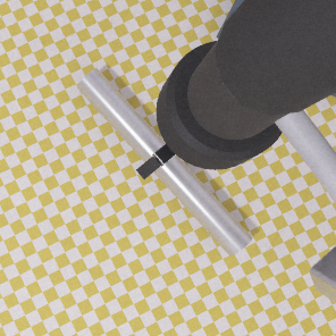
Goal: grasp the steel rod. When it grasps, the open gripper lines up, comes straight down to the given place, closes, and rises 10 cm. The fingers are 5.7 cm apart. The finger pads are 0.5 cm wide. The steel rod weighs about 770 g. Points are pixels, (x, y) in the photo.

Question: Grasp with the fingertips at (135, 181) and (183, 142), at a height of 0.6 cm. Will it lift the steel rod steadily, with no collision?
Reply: Yes.
